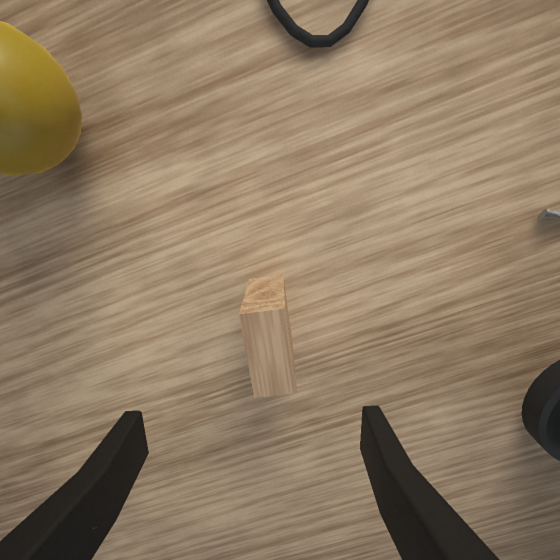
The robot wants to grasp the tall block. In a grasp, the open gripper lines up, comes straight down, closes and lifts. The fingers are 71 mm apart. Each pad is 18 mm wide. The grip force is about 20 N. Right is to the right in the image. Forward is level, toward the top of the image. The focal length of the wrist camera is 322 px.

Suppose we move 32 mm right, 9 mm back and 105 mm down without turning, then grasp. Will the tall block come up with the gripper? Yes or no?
No

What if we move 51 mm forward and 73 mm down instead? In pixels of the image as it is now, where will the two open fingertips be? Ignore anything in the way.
[190, 241] and [332, 238]

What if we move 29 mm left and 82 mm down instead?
[150, 326] and [274, 323]

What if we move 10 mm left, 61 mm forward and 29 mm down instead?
[129, 234] and [326, 229]
